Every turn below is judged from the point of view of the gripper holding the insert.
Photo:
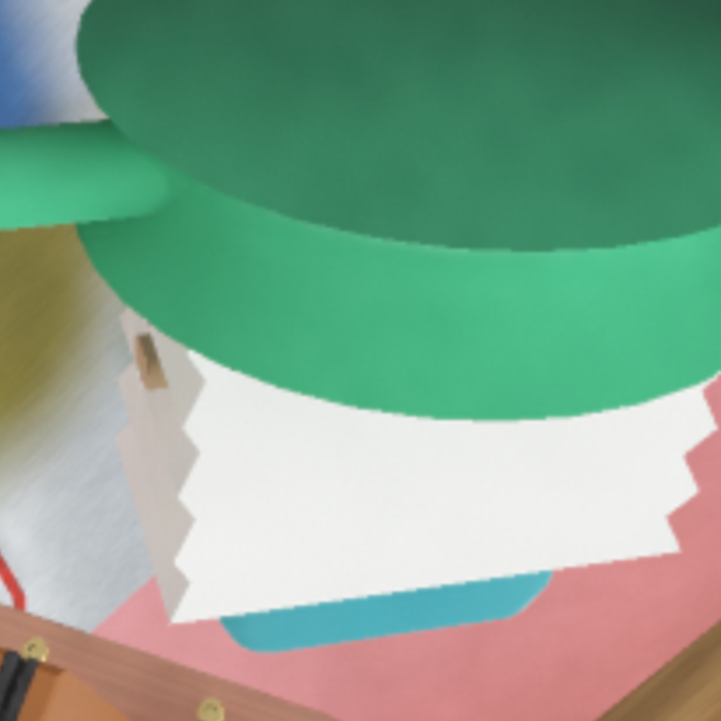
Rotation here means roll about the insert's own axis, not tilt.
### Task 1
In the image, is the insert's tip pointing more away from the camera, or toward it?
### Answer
away
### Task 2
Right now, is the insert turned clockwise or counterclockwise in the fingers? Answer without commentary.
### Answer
counterclockwise
